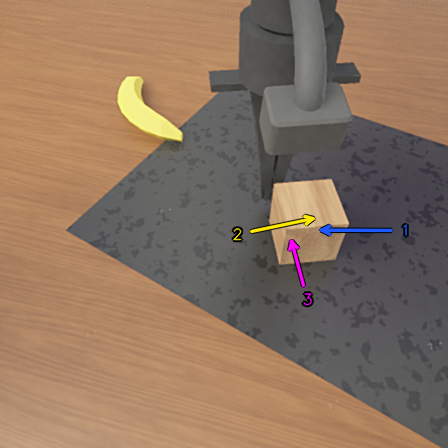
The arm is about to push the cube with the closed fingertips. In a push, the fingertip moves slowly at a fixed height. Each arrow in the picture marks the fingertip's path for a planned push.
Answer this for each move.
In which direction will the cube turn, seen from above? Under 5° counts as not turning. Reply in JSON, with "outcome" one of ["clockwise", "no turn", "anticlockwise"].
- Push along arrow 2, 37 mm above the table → {"outcome": "anticlockwise"}
